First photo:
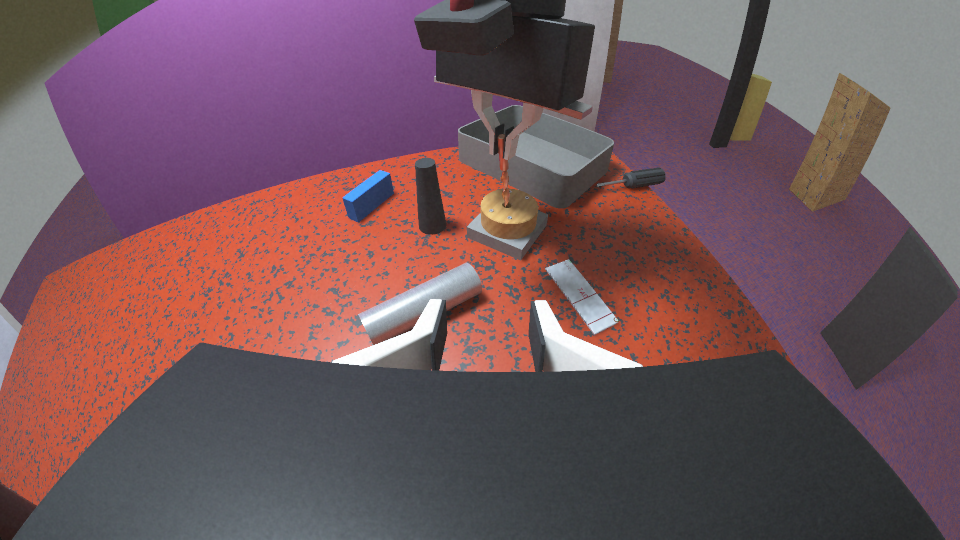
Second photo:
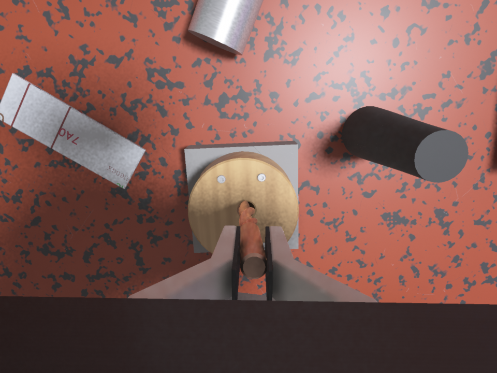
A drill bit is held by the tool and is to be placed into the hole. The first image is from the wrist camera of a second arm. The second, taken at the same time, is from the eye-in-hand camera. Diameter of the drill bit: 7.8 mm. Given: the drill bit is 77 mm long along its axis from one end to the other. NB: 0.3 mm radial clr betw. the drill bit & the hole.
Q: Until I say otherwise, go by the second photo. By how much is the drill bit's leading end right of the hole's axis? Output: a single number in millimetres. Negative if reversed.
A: -0.2
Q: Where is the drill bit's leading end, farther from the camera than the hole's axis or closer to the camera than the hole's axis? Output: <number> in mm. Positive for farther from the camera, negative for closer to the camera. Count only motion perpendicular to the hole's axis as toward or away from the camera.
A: -2.3
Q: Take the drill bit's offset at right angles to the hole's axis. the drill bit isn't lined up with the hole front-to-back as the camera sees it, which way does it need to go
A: back, away from the camera
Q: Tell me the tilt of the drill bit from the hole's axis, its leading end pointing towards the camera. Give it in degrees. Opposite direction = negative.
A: -6.4
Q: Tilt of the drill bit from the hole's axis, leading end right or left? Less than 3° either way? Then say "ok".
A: ok
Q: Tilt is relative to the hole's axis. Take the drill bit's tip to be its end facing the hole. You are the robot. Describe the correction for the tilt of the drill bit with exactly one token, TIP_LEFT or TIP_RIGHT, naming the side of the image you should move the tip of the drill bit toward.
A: TIP_RIGHT
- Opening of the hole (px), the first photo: (507, 204)
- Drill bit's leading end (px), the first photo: (506, 203)
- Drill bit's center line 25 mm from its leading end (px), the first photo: (505, 183)
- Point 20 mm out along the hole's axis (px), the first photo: (508, 188)
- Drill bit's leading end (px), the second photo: (246, 207)
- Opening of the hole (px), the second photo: (246, 210)
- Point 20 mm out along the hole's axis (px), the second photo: (246, 224)
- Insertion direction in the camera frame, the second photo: [0.00, -0.27, 0.96]
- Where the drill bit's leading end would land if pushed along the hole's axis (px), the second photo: (246, 205)
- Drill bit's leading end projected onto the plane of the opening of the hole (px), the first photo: (506, 206)
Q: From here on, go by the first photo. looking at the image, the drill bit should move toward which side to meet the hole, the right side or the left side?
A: the right side
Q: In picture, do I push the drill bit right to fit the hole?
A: Yes
